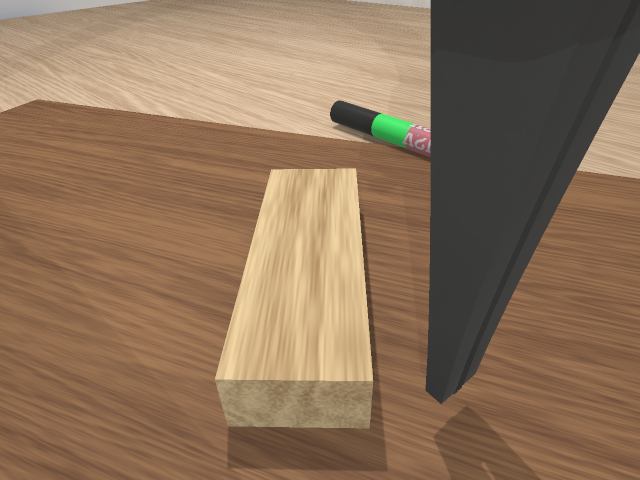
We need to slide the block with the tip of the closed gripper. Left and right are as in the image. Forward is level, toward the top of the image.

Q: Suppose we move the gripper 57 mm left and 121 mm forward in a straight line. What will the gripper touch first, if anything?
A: The block
